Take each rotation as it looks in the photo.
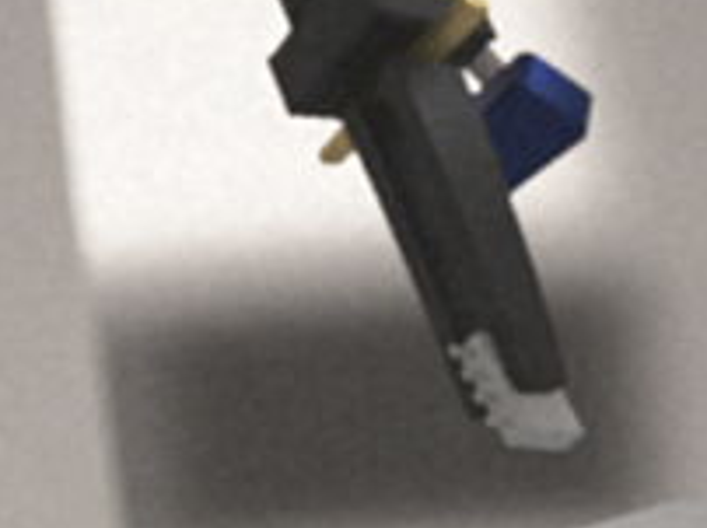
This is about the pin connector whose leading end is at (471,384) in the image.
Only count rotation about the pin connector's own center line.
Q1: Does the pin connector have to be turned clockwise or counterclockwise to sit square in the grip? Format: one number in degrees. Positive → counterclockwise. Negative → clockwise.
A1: -14
